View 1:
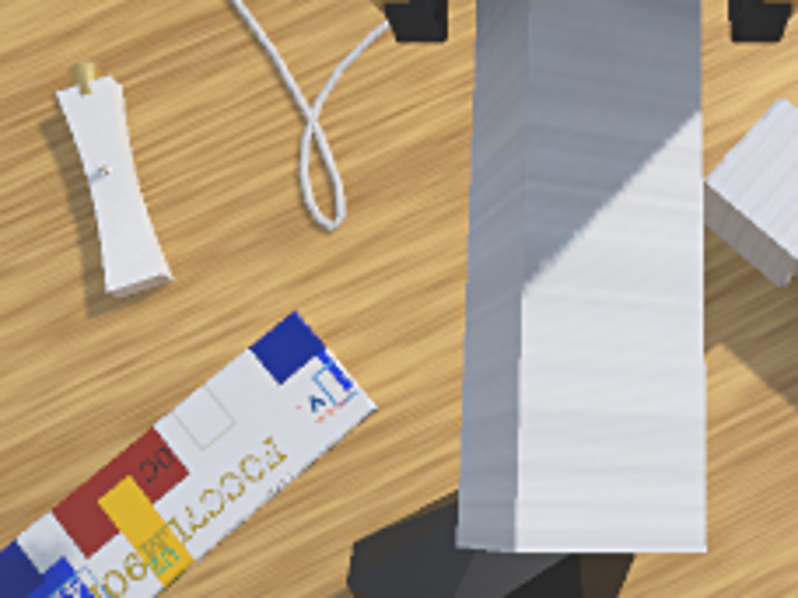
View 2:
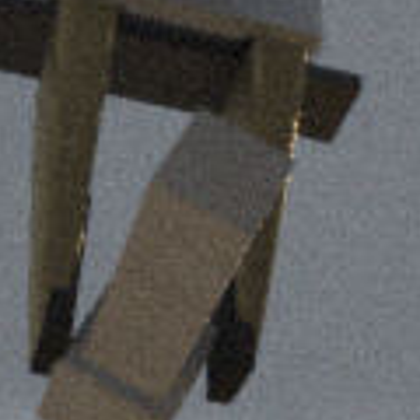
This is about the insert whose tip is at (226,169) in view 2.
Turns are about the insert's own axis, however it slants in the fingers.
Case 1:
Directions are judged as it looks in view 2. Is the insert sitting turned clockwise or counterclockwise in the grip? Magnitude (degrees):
22.9 deg clockwise
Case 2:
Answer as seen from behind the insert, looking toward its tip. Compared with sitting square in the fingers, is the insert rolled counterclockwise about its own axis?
yes
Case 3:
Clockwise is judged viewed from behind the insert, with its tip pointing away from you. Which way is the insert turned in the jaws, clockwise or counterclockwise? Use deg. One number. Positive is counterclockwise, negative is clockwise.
22.9
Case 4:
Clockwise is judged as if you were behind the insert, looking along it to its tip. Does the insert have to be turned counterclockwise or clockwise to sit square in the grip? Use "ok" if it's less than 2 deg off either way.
clockwise
